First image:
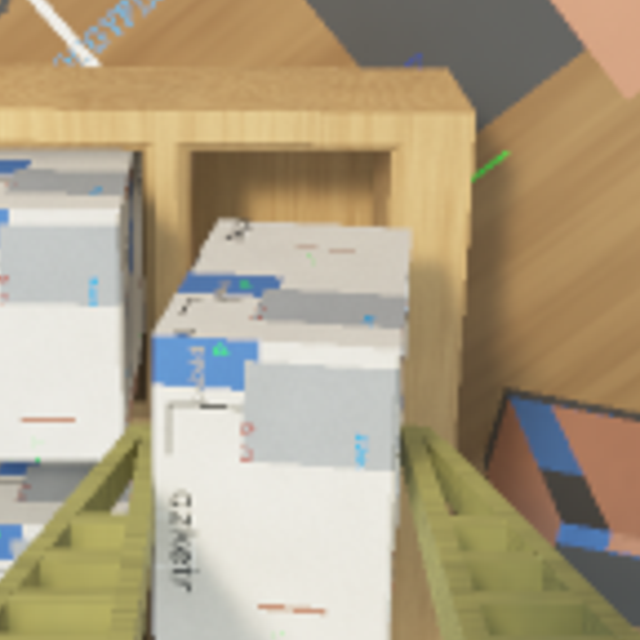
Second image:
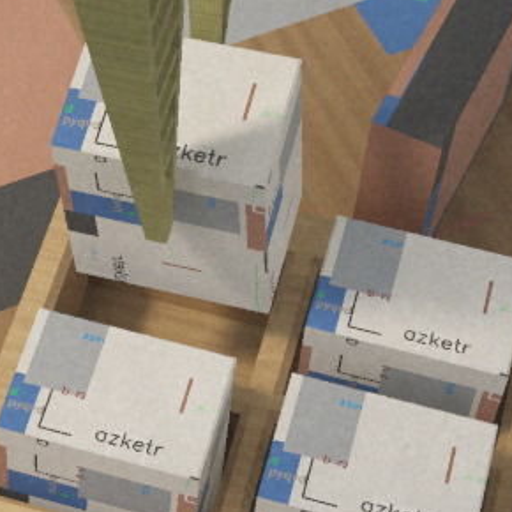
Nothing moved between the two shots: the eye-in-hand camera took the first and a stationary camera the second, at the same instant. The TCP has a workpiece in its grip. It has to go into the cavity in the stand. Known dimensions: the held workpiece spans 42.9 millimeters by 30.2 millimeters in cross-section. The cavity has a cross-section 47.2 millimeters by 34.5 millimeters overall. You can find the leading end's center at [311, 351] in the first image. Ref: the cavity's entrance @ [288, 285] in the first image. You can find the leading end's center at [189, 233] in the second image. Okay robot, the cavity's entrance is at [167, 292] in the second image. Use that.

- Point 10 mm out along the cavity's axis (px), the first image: [290, 307]
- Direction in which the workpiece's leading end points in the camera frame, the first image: [0.13, -0.26, 0.96]
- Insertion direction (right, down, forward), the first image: [-0.01, -0.32, 0.95]
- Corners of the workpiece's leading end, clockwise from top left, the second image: [116, 159], [298, 197], [266, 312], [80, 271]
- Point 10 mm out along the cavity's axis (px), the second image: [168, 267]
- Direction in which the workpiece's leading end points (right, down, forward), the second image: [0.10, 0.48, 0.87]
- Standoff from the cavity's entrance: 20 mm
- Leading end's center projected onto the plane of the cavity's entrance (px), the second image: [185, 285]
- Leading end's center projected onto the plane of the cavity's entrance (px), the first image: [305, 304]

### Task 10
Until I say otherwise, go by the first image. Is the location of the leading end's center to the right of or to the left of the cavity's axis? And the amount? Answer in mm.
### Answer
Right, 3 mm

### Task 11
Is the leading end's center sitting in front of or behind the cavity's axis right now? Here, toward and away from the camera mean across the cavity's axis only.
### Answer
Behind

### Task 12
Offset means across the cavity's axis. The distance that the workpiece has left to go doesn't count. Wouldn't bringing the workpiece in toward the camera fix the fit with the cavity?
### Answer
Yes

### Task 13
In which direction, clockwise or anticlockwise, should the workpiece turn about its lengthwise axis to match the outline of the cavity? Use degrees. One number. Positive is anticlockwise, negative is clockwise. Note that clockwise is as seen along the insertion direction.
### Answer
0.0

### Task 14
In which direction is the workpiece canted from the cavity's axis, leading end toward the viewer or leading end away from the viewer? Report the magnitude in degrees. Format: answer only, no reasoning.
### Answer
Away, 4.5°

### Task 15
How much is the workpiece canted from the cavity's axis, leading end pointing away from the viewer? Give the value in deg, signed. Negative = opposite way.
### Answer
4.5

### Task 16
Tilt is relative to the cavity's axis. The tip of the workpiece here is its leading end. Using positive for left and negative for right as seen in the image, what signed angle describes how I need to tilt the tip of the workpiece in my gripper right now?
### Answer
7.7°

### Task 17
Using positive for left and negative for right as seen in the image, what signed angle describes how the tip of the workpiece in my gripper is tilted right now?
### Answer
-7.7°

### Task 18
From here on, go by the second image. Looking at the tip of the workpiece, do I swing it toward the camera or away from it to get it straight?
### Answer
Toward

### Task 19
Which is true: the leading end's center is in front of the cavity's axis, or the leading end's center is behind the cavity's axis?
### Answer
Behind

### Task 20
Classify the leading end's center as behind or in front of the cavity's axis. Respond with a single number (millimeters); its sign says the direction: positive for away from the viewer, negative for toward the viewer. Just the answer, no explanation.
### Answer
2
